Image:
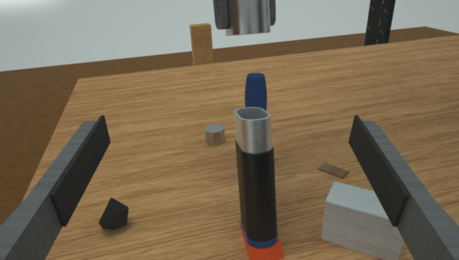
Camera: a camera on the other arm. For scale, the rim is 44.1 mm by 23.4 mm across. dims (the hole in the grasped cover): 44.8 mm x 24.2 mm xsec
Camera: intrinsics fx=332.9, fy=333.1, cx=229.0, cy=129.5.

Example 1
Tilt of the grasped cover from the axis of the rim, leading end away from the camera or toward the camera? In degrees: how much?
0 degrees
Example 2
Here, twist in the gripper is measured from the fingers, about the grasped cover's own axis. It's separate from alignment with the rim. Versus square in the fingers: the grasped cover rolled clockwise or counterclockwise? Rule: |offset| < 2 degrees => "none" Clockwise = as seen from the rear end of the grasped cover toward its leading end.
clockwise
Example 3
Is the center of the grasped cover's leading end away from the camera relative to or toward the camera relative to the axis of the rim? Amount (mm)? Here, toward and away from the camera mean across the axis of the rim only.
Can't tell exactly from this view: somewhere between 9.0 mm toward and 5.0 mm away. A closer look or another angle would help.
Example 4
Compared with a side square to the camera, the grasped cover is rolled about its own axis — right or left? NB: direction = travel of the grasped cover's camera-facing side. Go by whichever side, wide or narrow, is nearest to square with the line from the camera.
right
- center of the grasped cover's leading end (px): (247, 34)
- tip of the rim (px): (251, 113)
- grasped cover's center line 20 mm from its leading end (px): (245, 4)
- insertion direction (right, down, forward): [0.08, 0.96, 0.28]
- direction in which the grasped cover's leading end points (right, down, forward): [0.08, 0.96, 0.28]
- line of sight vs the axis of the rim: 77 degrees
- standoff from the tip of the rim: 58.6 mm
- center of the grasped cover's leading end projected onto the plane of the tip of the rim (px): (251, 113)
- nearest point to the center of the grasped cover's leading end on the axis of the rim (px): (247, 34)
